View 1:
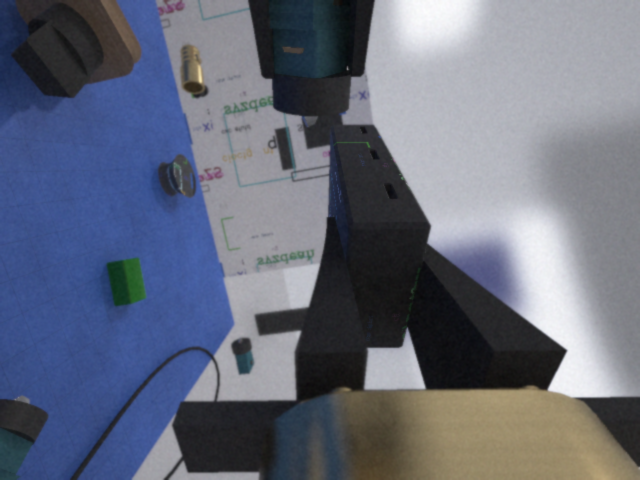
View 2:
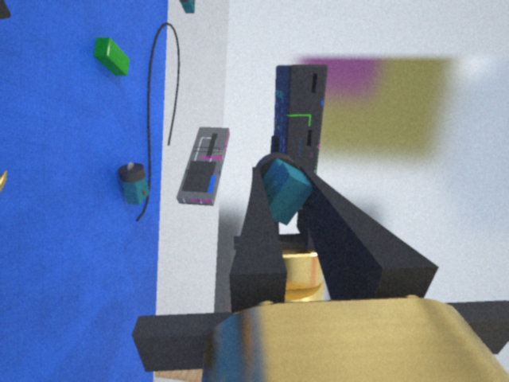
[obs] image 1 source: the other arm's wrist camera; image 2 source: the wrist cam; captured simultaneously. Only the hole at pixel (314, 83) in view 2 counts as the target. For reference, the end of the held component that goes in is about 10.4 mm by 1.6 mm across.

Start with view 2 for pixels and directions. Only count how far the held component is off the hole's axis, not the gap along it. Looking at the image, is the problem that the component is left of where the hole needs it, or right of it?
It's left of it.
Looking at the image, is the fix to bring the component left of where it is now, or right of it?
The fix is to bring it right.
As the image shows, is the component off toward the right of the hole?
No
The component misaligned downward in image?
Yes
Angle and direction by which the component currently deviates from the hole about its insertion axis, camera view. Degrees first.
31° clockwise
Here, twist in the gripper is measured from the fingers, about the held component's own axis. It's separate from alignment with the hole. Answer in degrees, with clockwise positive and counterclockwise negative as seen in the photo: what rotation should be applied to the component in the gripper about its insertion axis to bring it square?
-31°
